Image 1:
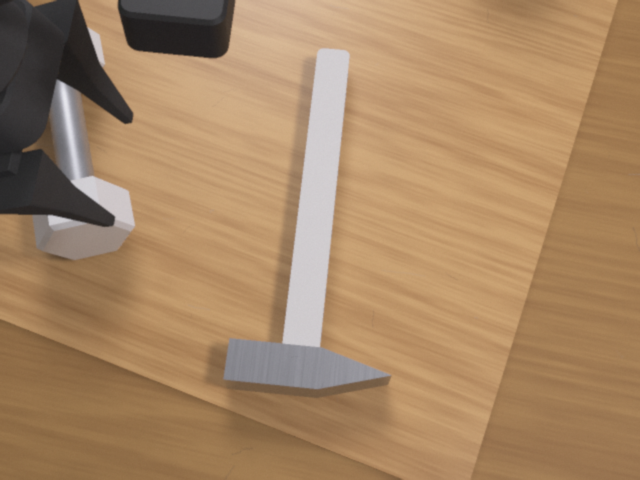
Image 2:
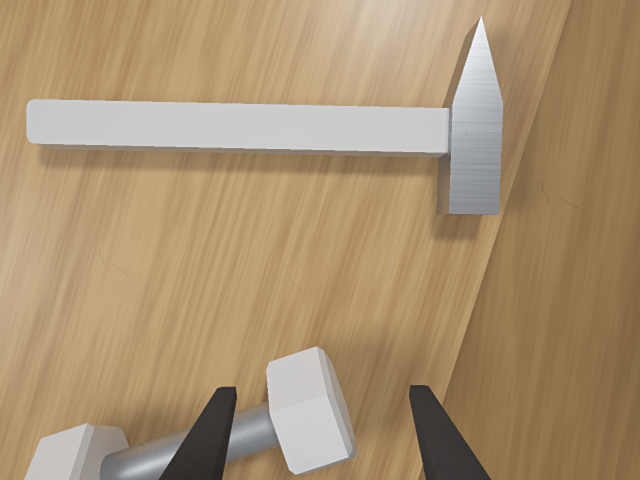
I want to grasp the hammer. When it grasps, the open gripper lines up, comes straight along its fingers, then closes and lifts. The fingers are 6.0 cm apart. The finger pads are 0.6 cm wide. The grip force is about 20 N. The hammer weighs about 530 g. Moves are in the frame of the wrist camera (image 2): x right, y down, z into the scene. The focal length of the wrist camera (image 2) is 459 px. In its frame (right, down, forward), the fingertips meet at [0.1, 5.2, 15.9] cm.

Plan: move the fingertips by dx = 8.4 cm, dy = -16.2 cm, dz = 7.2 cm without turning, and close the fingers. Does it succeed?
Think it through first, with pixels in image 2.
Open fingertips: [429, 23] and [548, 21]
Their height above the table: 3.9 cm
Way in: clear.
Between the pads: nothing. They close 1.2 cm short of it.
Answer: No
